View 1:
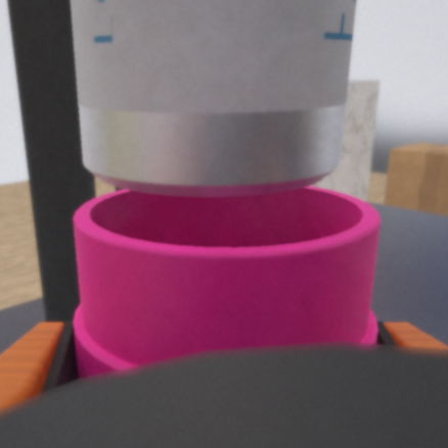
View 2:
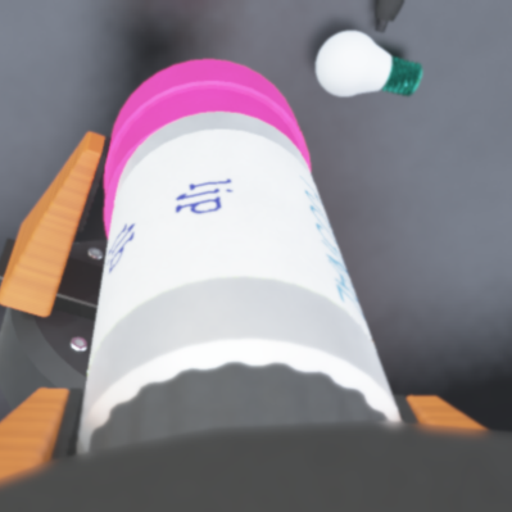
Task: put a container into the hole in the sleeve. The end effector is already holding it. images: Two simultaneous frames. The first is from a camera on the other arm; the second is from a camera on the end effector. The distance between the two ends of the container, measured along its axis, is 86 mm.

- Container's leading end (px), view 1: (209, 169)
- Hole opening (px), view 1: (223, 206)
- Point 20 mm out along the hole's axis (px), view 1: (224, 75)
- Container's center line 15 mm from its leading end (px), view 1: (210, 75)
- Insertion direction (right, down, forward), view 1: [0.02, 0.94, 0.34]
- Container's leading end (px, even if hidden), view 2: (213, 205)
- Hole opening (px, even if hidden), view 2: (209, 220)
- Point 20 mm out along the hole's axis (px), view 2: (213, 265)
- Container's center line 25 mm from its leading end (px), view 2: (219, 268)
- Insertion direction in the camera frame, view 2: [0.03, -0.60, 0.80]
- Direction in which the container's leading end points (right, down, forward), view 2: [0.03, -0.62, 0.78]
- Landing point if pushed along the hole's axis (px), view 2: (212, 195)
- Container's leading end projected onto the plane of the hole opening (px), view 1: (209, 199)
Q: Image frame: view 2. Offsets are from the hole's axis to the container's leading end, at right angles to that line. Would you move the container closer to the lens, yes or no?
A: No
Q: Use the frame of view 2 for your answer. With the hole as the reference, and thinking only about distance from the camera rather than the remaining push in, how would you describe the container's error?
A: Closer to the camera than the target
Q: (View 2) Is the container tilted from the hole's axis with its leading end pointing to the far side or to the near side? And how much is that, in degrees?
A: 1° to the near side
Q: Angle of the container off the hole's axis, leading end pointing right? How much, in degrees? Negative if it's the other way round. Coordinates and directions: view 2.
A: 0
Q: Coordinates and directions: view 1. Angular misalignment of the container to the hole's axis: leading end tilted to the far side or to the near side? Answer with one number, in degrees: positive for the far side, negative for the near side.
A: 1
